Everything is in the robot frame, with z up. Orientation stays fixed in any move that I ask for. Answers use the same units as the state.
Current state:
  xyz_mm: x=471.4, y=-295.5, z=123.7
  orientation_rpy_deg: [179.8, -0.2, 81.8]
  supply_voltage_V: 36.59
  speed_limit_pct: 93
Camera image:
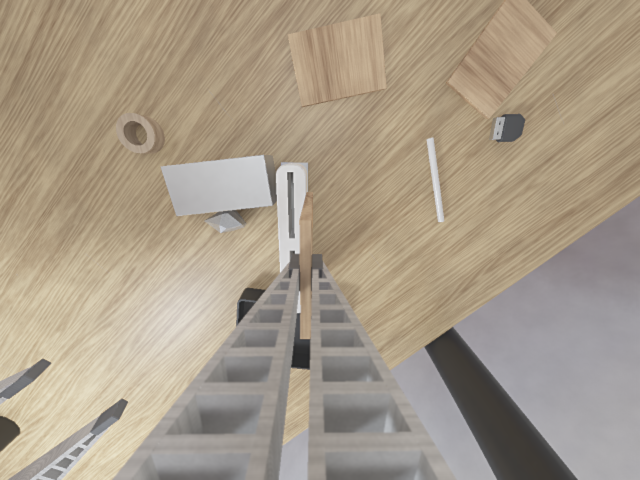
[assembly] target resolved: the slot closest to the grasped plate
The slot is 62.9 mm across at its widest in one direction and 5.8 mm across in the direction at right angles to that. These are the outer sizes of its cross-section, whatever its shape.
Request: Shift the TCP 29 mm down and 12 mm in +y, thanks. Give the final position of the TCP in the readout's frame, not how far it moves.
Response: x=471.4, y=-283.5, z=94.7
